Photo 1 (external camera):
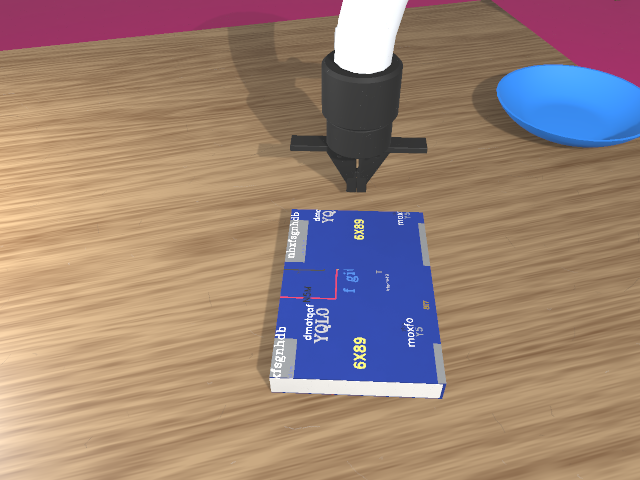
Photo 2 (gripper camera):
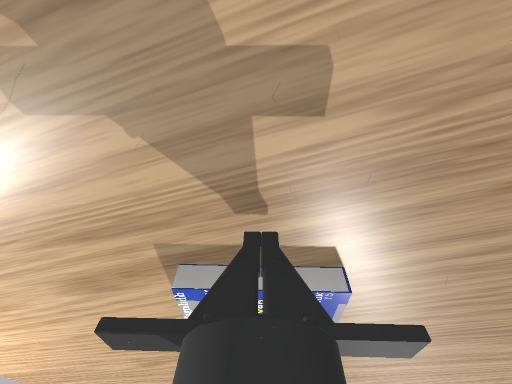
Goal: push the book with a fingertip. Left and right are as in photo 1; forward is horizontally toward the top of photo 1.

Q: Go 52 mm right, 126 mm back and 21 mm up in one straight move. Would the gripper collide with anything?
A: Yes.
